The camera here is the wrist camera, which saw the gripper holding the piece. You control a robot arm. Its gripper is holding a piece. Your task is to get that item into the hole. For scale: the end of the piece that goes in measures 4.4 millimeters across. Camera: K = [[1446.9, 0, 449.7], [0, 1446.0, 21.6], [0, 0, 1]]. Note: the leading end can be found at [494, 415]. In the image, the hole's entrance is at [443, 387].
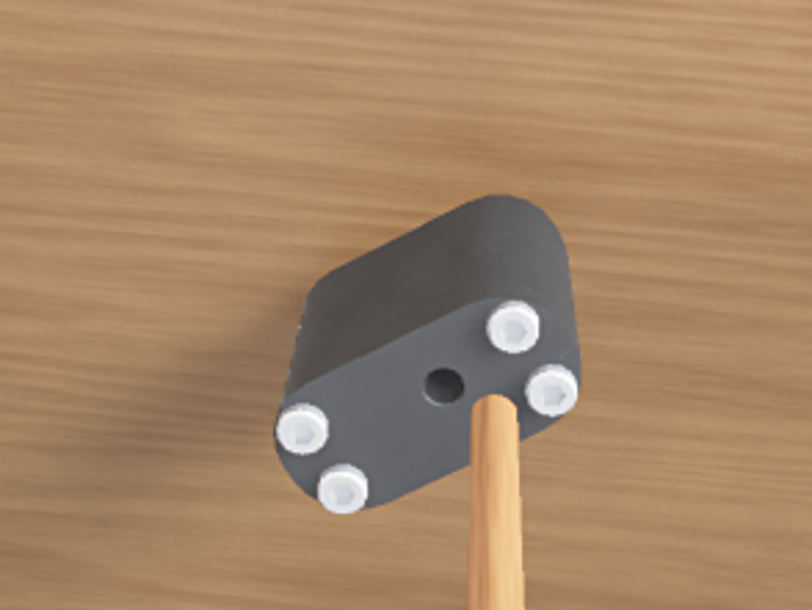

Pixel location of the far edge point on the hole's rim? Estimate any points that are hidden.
[443, 404]
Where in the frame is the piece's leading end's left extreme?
[471, 414]
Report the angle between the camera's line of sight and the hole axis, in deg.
31 degrees
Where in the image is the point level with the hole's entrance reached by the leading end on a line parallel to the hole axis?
[491, 231]
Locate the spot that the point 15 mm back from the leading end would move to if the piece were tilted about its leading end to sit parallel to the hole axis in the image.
[495, 510]
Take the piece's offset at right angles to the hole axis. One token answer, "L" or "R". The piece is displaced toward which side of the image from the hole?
R
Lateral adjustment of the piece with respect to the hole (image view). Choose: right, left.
Left
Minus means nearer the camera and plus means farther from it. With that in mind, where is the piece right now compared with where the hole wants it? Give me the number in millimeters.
-22 mm
